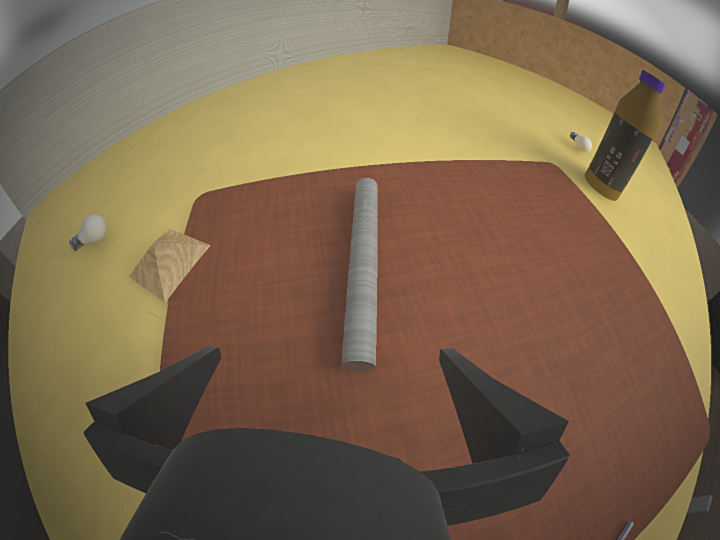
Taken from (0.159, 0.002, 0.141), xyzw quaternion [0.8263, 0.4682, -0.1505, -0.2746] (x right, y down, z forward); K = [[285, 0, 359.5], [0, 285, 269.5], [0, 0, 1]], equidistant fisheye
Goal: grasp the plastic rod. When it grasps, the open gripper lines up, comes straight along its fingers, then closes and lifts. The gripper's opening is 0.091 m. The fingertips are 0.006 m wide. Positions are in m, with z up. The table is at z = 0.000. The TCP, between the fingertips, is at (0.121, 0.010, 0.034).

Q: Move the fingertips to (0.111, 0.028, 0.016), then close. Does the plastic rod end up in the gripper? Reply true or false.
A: false

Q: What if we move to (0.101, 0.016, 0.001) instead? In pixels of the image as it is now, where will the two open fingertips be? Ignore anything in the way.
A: (243, 338) and (410, 339)
